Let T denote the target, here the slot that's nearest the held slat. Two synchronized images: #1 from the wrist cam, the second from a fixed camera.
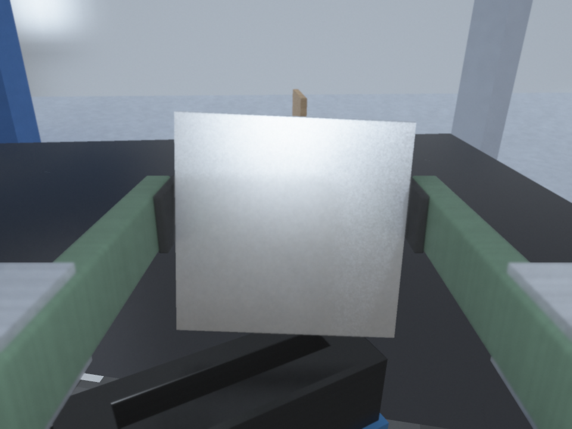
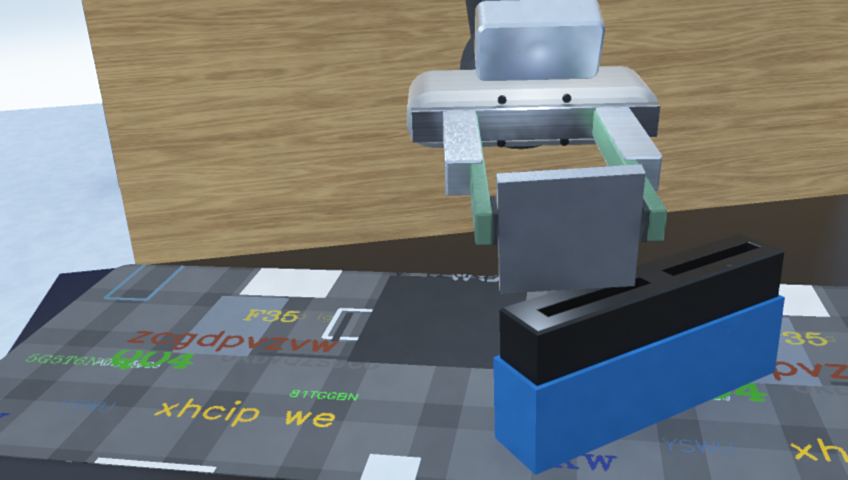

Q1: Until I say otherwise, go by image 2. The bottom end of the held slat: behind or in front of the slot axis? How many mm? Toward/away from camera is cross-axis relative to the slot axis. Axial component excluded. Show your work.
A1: Image 2: leading end at [565, 285], slot at [595, 295]
Image 1: leading end at [285, 328], slot at [230, 372]
Let g be the gap along the axis, d the offset away from image 2's camera, and s the offset to the right in image 2
s ≈ -12.7 mm
In image 2 it looks 3.9 mm out along the axis: 0.9 g + 0.44 d + 0.01 s = 3.9
In image 1 it looks 9.5 mm out along the axis: 0.72 g - 0.66 d + 0.23 s = 9.5
Solving: g = 8.9 mm, d = -9.1 mm
Final answer: in front, 9.1 mm

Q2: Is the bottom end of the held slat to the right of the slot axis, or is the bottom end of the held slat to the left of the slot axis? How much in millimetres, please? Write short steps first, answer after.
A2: Leading end at [565, 285], slot at [595, 295]
Gap along the axis ≈ 8.9 mm
Pushed straight in, it lands at [565, 304]
Its miss has a component of 30.1 px to the left
Scale that way ≈ 2.38 px/mm
Offset = 30.1 / 2.38 = 12.6 mm
Final answer: left, 12.6 mm

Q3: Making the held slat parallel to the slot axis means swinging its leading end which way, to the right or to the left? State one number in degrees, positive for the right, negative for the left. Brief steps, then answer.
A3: Leading end at [565, 285]
50 mm back along its center line: [569, 183]
If it were straight, that would be at [568, 171]
The difference has a component of 2.2 px to the right
At about 2.59 px/mm, that's 2.2 / 2.59 = 0.8 mm
Its top leans asin(0.8 / 50) = 1° that way, so its leading end points to the left
Final answer: 1

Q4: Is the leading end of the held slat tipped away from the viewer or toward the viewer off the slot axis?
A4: away

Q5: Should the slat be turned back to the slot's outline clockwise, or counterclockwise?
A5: counterclockwise

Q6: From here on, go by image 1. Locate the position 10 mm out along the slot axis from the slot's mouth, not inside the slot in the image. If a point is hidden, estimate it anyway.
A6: [229, 341]

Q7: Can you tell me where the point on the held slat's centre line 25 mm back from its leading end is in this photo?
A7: [290, 237]

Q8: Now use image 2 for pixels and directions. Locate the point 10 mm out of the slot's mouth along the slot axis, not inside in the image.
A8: [596, 274]

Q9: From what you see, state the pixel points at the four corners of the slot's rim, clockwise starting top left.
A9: [536, 309], [639, 276], [652, 282], [548, 317]

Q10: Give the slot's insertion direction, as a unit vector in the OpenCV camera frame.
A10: [0.05, 0.92, 0.38]

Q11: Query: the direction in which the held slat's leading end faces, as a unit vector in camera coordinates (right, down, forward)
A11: [0.07, 0.81, 0.58]

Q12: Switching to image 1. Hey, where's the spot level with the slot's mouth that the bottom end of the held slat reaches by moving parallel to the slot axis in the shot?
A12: [285, 354]
